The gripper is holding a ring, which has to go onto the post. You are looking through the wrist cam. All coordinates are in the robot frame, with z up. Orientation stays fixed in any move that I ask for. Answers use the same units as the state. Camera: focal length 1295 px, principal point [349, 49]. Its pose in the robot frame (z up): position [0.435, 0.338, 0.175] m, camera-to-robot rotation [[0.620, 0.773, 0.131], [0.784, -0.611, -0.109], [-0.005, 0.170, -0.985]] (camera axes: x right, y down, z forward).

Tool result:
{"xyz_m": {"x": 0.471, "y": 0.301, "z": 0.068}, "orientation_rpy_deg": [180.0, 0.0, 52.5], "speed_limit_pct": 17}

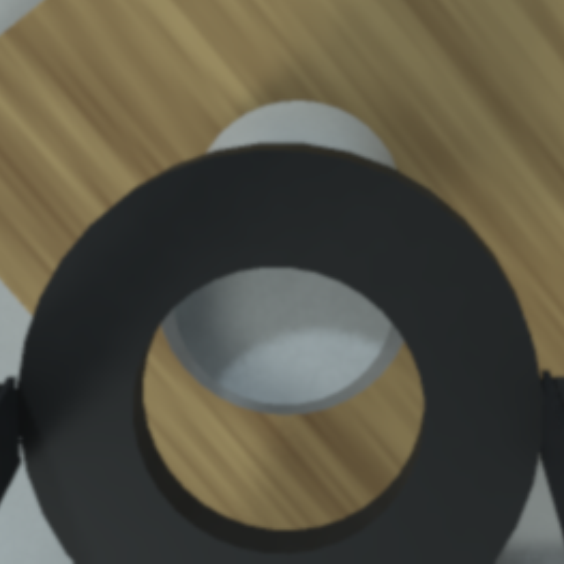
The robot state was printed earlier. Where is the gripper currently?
{"x": 0.471, "y": 0.301, "z": 0.068}

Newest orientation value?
[180.0, 0.0, 52.5]

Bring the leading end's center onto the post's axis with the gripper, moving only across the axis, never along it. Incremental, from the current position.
{"x": -0.005, "y": 0.004, "z": 0.000}
